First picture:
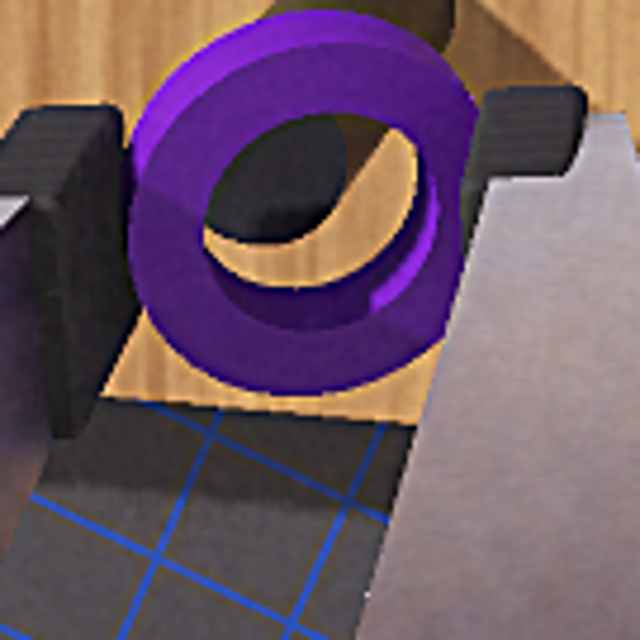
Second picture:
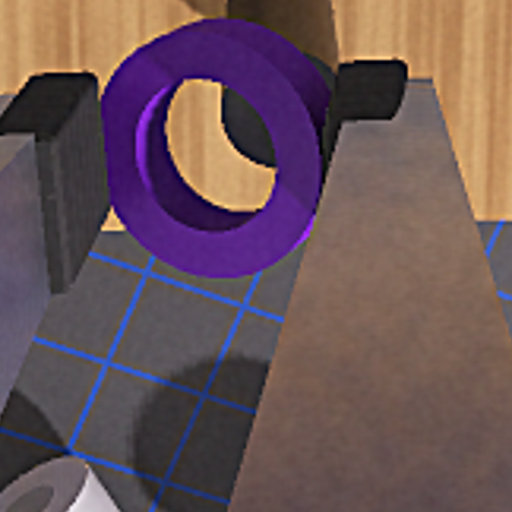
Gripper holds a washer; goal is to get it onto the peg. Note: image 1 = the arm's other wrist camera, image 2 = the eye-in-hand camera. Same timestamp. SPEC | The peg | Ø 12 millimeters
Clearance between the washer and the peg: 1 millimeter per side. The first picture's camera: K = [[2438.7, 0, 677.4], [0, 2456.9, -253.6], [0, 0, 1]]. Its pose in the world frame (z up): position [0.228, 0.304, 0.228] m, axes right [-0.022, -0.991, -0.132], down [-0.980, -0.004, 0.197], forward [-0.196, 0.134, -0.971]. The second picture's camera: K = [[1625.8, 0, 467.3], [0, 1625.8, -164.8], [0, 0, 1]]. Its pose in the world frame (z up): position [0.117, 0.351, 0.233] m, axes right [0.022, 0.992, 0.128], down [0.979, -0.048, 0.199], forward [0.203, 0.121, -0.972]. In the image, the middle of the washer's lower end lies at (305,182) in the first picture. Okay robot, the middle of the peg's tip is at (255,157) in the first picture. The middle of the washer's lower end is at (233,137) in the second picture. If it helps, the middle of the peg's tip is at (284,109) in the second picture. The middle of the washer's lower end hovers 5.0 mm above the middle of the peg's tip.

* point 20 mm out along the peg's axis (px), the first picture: (146,288)
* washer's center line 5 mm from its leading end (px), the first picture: (320,218)
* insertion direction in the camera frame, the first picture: [0.13, -0.20, 0.97]
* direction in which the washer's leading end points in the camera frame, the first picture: [-0.32, -0.26, 0.91]
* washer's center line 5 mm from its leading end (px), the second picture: (207,153)
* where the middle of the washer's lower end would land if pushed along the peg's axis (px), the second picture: (234,117)
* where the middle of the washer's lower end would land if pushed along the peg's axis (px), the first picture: (327,153)

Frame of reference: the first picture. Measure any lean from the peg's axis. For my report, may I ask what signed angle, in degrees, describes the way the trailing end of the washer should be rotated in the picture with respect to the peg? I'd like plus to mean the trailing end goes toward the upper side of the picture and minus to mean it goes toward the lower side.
+4°

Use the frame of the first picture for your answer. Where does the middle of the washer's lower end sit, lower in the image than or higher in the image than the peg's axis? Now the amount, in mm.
higher, 0.5 mm

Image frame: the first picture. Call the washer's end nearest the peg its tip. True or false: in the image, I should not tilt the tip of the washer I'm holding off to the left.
True

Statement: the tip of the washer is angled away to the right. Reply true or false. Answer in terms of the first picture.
false

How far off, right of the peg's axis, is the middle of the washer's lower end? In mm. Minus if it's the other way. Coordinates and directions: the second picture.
-4.7

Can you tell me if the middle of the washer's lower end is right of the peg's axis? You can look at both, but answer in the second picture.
no
